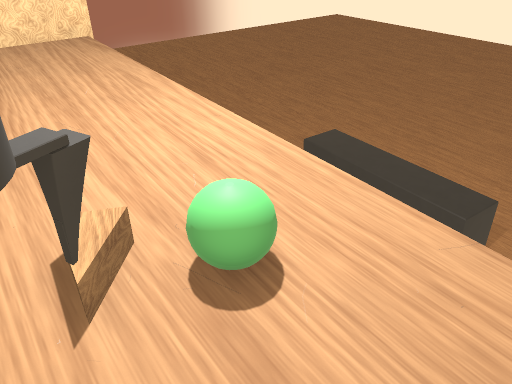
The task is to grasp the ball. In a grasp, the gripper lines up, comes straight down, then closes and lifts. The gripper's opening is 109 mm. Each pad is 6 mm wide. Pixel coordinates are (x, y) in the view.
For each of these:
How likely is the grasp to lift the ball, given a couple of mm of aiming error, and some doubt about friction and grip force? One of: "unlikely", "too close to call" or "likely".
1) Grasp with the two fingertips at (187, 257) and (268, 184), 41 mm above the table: likely
